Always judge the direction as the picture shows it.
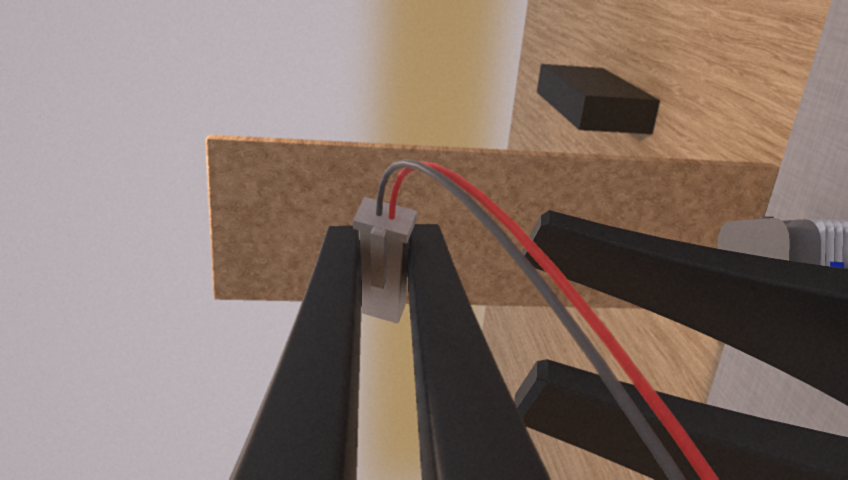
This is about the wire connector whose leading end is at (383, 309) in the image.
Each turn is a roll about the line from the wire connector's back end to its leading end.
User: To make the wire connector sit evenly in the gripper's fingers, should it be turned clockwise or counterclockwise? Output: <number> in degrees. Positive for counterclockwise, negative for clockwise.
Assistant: +20

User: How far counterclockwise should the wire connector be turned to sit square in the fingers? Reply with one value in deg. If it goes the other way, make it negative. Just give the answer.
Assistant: +20
